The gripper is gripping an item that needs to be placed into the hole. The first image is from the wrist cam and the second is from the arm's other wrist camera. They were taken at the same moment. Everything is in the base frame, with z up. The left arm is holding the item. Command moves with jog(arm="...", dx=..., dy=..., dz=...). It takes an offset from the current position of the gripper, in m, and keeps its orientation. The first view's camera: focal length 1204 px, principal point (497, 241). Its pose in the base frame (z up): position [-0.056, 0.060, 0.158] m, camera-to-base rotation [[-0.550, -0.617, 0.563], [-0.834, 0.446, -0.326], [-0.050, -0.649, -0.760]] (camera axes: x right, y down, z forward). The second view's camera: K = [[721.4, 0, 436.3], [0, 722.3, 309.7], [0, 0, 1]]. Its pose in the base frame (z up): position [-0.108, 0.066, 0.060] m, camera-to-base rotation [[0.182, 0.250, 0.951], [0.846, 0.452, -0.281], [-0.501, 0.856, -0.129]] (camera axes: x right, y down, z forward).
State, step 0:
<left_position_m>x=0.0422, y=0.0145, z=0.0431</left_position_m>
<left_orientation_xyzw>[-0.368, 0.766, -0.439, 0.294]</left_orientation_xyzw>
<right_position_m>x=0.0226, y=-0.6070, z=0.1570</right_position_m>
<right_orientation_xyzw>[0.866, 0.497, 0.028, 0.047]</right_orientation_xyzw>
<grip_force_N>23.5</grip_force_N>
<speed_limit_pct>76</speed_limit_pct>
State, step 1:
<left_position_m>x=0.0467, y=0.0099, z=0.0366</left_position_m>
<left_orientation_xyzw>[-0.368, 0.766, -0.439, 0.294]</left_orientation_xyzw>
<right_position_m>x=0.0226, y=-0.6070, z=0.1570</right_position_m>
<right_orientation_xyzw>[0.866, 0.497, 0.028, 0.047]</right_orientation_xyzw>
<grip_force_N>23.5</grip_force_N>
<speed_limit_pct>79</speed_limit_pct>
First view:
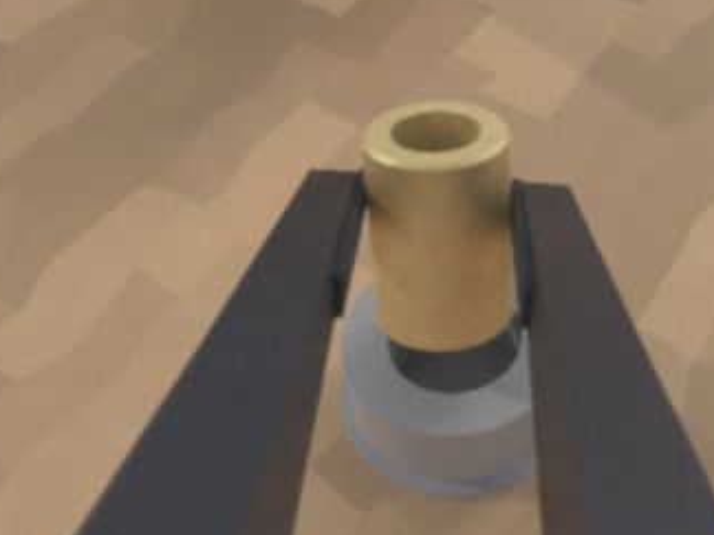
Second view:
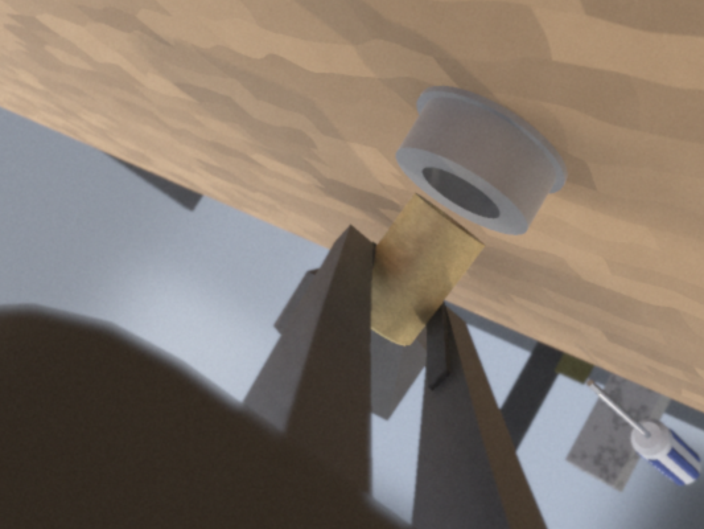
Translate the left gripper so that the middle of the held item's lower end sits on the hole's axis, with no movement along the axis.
jog(arm="left", dx=-0.0007, dy=-0.0007, dz=0.0000)

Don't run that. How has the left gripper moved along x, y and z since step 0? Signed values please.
x=0.0045, y=-0.0046, z=-0.0065

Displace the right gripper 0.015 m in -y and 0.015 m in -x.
jog(arm="right", dx=-0.0150, dy=-0.0150, dz=0.0000)

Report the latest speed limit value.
79%
